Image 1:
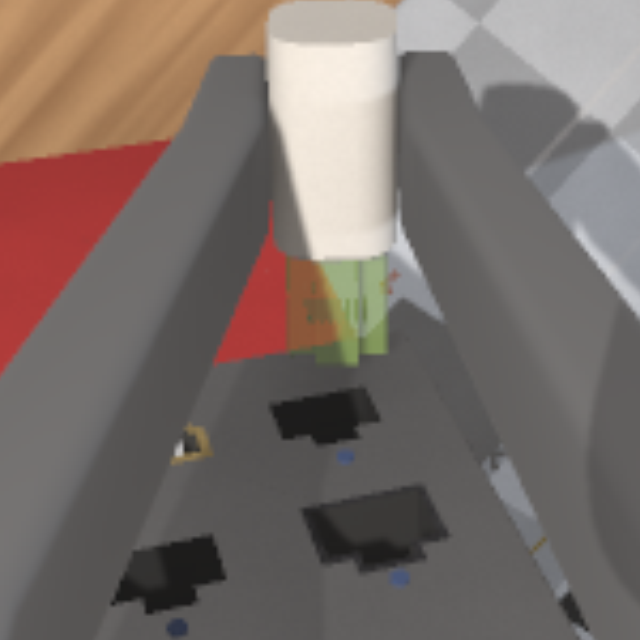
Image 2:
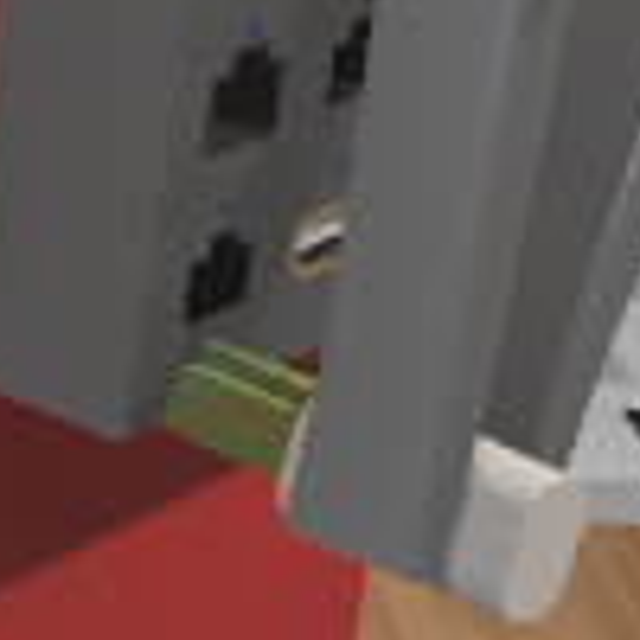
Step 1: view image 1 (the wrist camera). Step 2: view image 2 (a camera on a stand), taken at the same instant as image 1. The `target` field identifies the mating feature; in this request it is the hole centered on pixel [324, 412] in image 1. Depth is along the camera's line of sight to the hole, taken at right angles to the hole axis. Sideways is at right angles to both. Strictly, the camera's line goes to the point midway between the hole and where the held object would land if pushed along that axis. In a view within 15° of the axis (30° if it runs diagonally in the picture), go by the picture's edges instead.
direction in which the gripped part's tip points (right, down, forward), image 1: [0.01, 0.91, 0.42]
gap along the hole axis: 0.24 cm
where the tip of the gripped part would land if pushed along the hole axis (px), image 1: (337, 356)
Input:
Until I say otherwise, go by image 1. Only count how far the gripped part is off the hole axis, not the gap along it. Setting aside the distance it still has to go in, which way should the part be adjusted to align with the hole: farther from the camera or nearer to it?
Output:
Nearer
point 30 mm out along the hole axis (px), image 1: (319, 188)
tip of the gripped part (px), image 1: (336, 340)
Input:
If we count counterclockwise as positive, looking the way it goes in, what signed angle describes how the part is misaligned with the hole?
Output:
-15°
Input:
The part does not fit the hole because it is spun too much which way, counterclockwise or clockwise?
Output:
clockwise
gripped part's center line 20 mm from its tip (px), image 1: (334, 195)
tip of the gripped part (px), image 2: (199, 394)
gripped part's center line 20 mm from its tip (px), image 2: (360, 466)
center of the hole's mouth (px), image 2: (218, 283)
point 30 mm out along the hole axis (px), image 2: (464, 376)
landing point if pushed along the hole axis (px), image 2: (181, 386)
